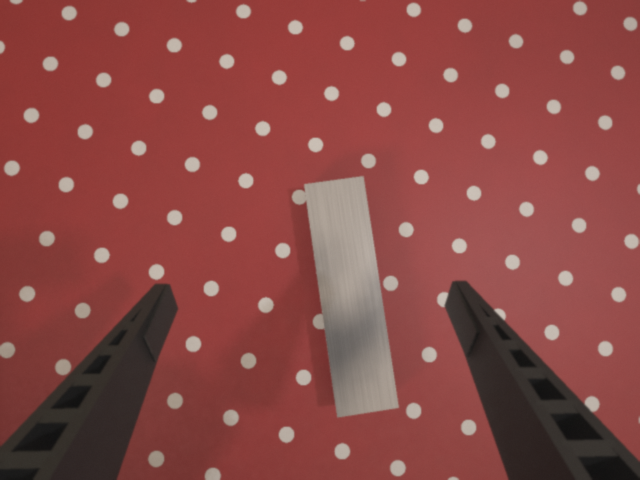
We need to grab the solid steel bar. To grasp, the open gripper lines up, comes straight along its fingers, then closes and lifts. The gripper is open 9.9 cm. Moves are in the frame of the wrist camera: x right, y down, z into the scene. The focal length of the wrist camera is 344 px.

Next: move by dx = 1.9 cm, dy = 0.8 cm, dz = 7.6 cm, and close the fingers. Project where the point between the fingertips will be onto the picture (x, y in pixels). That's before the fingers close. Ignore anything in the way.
(348, 287)

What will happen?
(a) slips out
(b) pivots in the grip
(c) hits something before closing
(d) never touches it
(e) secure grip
e
